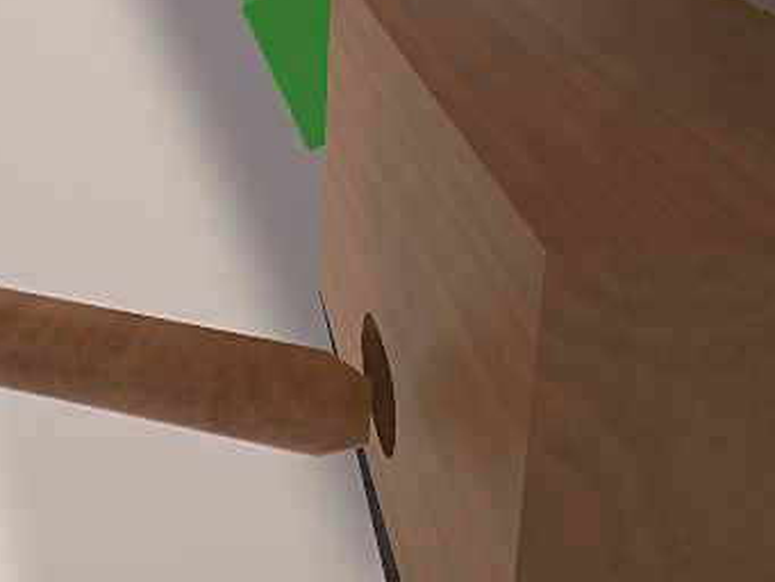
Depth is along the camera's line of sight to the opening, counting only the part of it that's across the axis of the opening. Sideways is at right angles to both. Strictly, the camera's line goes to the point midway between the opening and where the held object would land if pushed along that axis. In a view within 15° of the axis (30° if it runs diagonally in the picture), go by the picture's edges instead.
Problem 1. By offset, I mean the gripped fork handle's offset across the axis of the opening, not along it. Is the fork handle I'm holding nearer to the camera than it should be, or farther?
It's nearer than it should be.

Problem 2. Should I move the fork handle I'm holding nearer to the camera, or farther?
I should move it farther.

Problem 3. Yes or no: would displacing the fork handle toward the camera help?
No

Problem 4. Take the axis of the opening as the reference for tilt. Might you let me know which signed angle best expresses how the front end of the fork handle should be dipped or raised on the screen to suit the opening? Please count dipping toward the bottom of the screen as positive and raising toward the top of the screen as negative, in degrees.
-10°

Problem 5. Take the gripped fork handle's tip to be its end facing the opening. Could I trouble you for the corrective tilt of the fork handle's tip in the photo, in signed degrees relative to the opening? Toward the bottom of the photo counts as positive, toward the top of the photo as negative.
-10°

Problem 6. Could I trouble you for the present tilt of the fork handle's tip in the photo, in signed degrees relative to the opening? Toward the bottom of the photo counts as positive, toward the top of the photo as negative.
+10°

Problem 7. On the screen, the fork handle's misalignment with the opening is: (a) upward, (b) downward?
(b) downward

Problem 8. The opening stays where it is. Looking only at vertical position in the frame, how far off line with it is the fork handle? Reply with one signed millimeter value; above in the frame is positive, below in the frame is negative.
-2.4 mm

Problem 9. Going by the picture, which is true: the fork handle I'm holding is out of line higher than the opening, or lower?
lower

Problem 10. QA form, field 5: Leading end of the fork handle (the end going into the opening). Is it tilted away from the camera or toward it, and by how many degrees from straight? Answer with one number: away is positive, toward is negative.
-10°

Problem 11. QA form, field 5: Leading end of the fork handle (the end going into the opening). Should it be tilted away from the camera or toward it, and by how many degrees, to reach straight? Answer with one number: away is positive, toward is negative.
10°
